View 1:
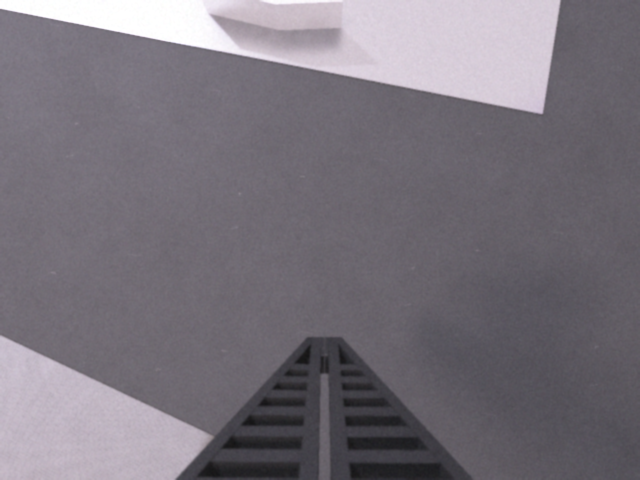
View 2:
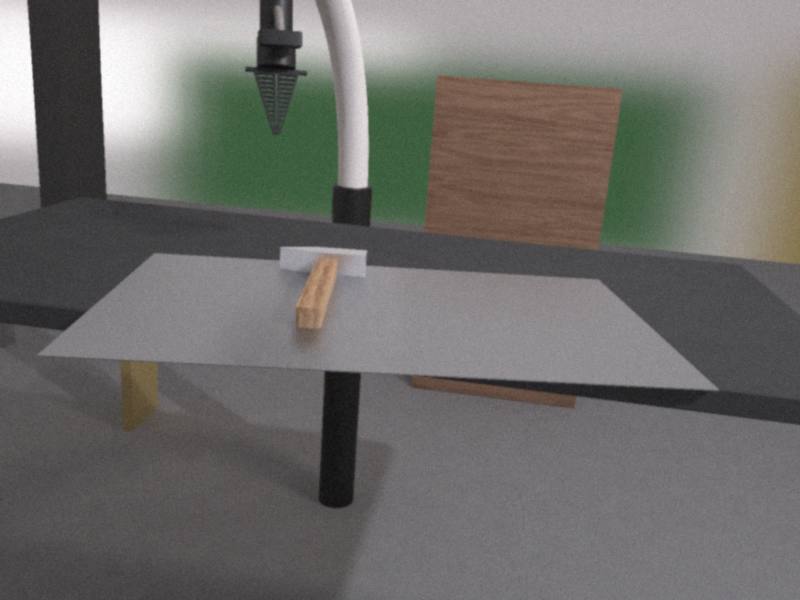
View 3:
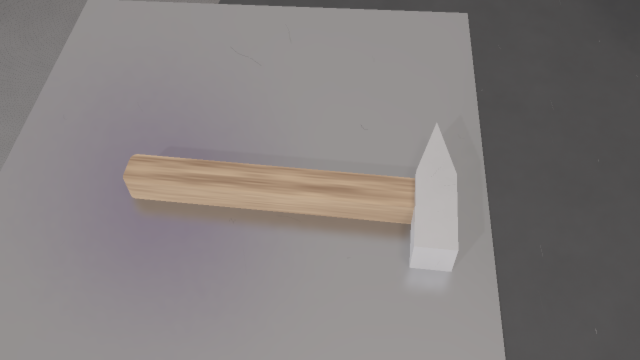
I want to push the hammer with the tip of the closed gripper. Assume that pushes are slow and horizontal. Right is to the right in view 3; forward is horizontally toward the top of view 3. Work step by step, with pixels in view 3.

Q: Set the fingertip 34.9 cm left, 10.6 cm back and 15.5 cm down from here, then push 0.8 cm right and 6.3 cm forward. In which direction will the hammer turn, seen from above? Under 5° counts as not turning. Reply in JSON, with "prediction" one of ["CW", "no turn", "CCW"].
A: Center of mass: (414, 202)
Path: (306, 232) to (316, 166)
Looking along the push, its line passes 8.0 cm left of the center of mass.
Pushing on the left turns it clockwise.
Answer: {"prediction": "CW"}
